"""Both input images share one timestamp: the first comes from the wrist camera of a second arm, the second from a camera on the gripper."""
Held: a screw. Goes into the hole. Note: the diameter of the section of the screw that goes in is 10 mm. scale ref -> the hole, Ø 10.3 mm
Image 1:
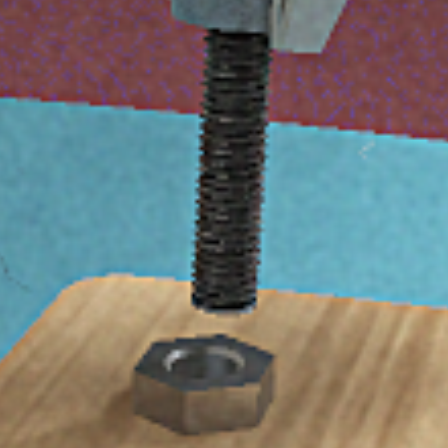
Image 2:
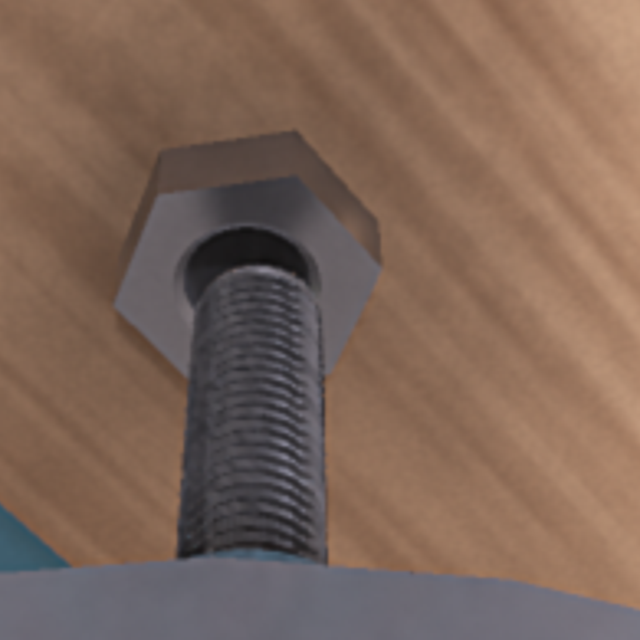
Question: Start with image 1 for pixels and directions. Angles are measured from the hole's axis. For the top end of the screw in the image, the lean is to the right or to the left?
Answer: right

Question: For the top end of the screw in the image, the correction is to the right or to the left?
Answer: left

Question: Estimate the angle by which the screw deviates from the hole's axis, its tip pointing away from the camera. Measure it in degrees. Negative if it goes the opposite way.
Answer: -3

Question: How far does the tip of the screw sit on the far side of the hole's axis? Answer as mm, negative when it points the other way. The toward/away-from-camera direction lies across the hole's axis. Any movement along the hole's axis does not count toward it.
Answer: 0.9

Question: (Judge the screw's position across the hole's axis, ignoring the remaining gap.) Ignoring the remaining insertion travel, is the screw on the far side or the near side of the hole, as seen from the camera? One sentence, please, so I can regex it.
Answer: It is on the far side.
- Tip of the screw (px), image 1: (223, 304)
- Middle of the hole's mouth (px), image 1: (204, 362)
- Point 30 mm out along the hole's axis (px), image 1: (203, 170)
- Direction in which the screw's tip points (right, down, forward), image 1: [-0.04, 0.89, 0.46]
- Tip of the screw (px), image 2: (258, 319)
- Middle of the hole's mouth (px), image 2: (246, 287)
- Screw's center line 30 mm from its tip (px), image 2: (252, 550)
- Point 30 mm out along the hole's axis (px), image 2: (243, 525)
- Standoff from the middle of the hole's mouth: 8.8 mm
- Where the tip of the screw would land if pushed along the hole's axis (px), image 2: (258, 257)
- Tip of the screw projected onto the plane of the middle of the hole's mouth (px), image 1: (223, 359)
